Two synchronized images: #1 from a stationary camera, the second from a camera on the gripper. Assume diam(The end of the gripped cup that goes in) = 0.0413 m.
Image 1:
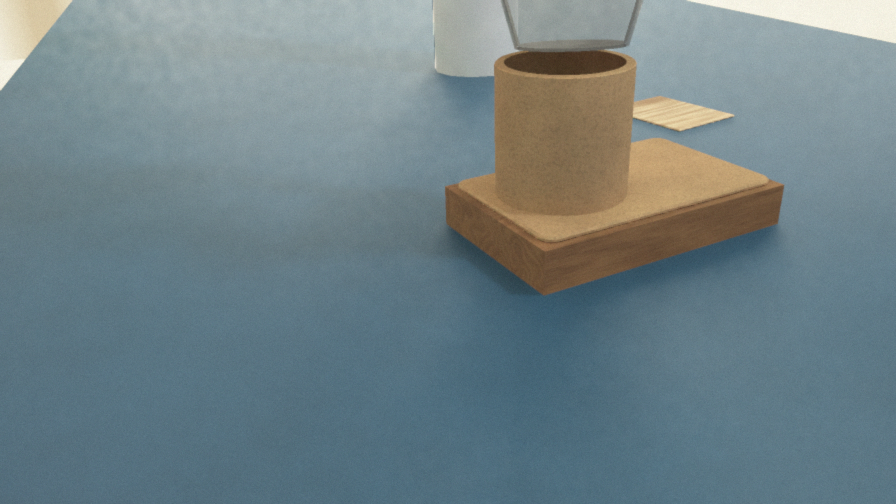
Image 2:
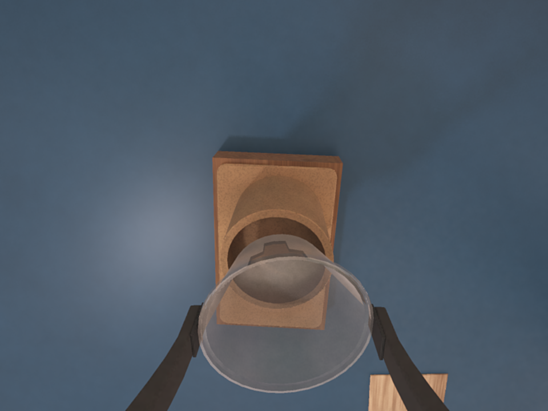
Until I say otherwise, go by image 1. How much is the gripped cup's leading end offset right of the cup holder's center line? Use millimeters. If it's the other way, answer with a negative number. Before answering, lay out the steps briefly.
Leading end at [571, 46], cup holder at [564, 61]
Gap along the axis ≈ 4.6 mm
Pushed straight in, it lands at [570, 59]
Its miss has a component of 6.2 px right
Scale that way ≈ 2.77 px/mm
Offset = 6.2 / 2.77 = 2.2 mm
So: +2.2
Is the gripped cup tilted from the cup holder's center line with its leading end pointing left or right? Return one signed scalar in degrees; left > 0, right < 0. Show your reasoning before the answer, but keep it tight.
Leading end at [571, 46]
10 mm back along its center line: [571, 17]
If it were straight, that would be at [572, 18]
The difference has a component of 0.7 px left
At about 2.82 px/mm, that's 0.7 / 2.82 = 0.2 mm
Its rear end leans asin(0.2 / 10) = 1° that way, so its leading end points right
So: -1
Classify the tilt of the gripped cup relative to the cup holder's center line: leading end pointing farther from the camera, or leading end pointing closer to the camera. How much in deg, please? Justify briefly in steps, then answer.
If it were straight, the gripped cup would be seen about 79° from end-on
It's seen about 85° from end-on
Its rear end leans 85 - 79 = 6° farther from the camera, so its leading end points closer to the camera
So: Closer, 6°
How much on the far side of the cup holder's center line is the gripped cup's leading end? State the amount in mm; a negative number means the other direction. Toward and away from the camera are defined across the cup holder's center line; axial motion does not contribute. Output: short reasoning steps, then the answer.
Image 1: leading end at [571, 46], cup holder at [564, 61]
Image 2: leading end at [279, 275], cup holder at [276, 262]
Let g be the gap along the axis, d the offset away from image 1's camera, and s the offset to the right in image 1
s ≈ 2.2 mm
In image 1 it looks 5.2 mm out along the axis: 0.98 g + 0.21 d = 5.2
In image 2 it looks 1.5 mm across the axis (right is positive): 0.81 d - 0.59 s = 1.5
Solving: g = 4.6 mm, d = 3.5 mm
So: +3.5
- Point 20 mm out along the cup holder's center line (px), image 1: [566, 3]
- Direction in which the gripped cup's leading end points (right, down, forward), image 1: [0.04, 0.94, 0.33]
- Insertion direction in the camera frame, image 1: [0.03, 0.90, 0.44]
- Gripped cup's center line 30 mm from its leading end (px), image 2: [286, 324]
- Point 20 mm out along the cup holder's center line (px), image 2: [275, 288]
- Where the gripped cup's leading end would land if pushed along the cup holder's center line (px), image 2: [279, 270]
